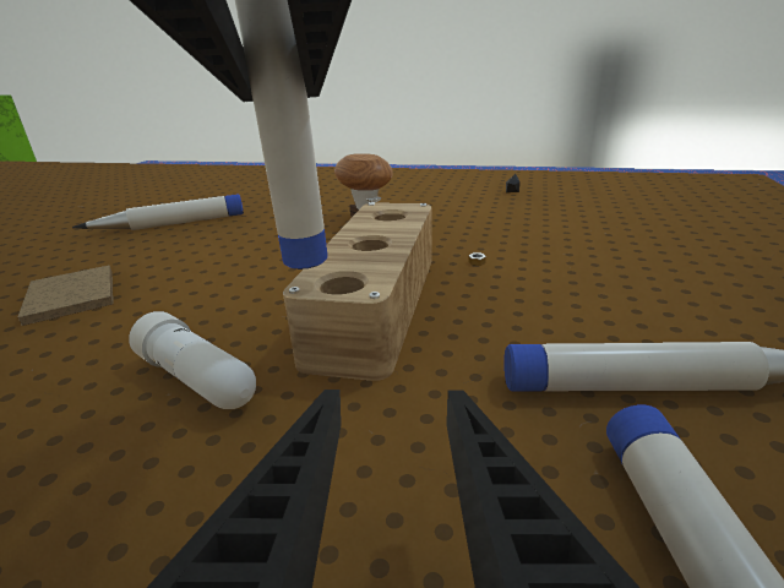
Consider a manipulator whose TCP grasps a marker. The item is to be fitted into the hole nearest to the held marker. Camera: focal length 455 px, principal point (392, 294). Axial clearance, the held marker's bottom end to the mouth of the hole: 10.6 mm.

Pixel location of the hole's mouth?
(341, 282)
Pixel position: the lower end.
(305, 260)
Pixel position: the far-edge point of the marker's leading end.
(305, 252)
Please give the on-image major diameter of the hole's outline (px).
45 px
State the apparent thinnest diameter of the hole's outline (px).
19 px
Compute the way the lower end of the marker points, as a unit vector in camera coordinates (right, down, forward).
[0.05, 0.87, 0.49]
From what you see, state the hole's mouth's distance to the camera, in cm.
19.4 cm
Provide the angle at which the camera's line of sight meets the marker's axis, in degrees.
66°
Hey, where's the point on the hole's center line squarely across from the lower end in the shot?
(339, 258)
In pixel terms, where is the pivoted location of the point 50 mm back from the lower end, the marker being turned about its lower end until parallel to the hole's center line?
(288, 133)
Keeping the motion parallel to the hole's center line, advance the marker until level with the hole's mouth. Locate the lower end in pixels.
(309, 283)
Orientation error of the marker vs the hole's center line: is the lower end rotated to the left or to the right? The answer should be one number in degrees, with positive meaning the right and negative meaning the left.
1
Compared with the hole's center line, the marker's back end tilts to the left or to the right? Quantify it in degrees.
left, 1°
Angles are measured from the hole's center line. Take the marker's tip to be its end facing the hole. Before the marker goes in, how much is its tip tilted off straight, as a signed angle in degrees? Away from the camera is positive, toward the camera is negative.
+2°
